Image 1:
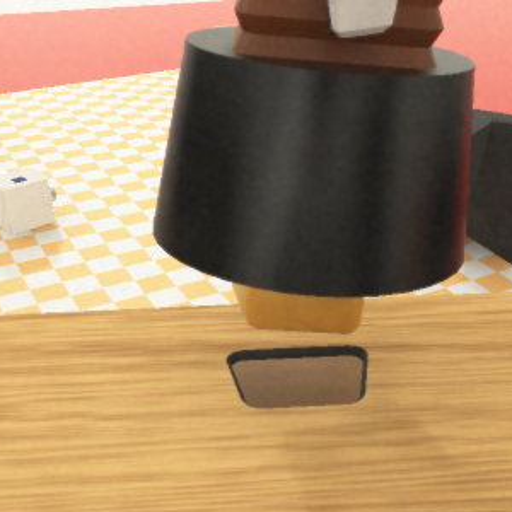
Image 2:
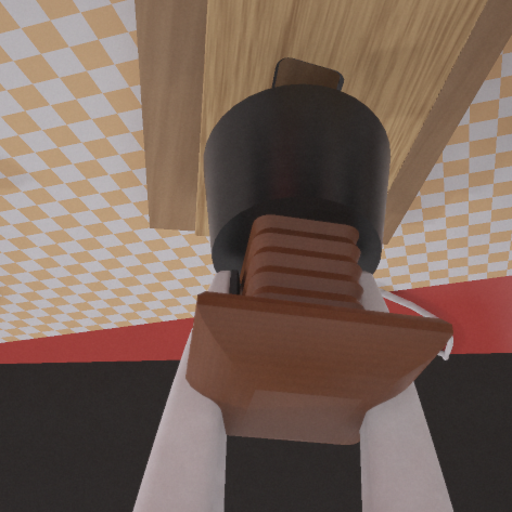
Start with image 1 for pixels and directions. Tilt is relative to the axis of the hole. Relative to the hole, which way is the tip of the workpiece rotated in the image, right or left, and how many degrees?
Left, 5 degrees

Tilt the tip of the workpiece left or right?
Right

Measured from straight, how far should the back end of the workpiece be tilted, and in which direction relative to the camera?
3°, toward the camera

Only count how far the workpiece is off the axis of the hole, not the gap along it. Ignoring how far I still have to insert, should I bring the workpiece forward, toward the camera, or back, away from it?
I should bring it forward.

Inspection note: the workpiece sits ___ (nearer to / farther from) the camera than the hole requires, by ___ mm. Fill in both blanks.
Farther from, 2.7 mm

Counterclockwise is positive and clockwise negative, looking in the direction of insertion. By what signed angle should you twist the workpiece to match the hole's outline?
+2°

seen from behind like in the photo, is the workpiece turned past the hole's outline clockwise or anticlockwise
clockwise

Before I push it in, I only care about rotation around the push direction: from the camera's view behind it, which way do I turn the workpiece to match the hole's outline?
Counterclockwise
